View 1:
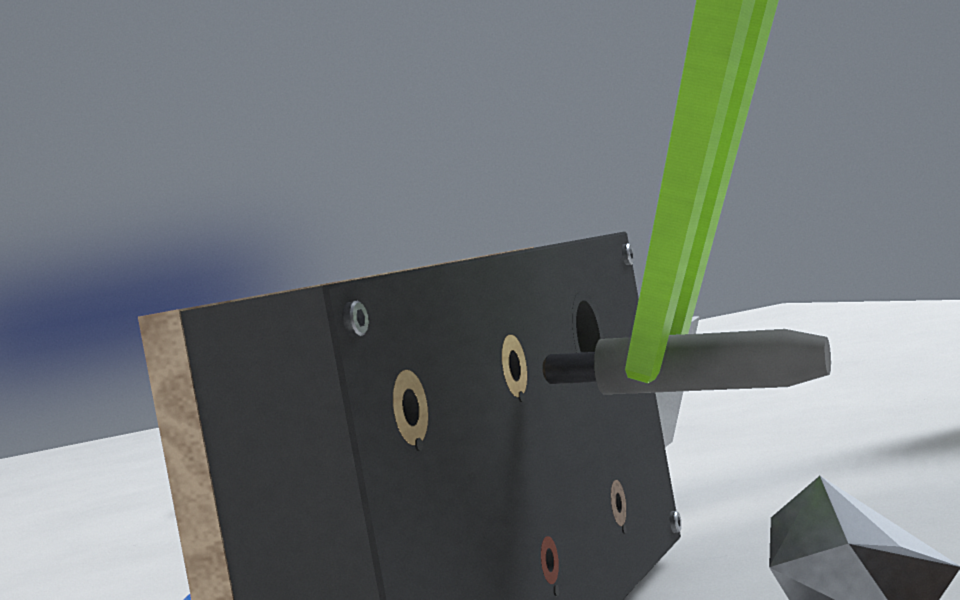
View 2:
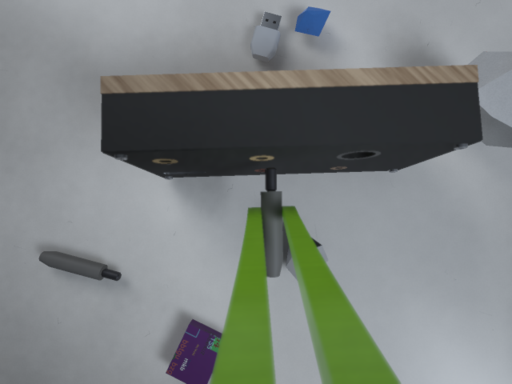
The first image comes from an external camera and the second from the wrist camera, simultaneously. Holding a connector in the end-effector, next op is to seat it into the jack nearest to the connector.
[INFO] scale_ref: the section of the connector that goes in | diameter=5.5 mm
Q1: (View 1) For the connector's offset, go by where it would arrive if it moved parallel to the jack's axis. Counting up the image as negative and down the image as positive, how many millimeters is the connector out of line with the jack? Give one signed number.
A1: +1.5 mm
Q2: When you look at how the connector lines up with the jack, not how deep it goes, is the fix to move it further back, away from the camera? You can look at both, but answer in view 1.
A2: No
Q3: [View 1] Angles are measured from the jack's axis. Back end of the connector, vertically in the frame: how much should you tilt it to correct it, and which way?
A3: 5°, up
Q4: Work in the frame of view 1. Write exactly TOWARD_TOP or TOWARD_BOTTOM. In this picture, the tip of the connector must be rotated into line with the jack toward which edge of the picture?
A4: TOWARD_BOTTOM
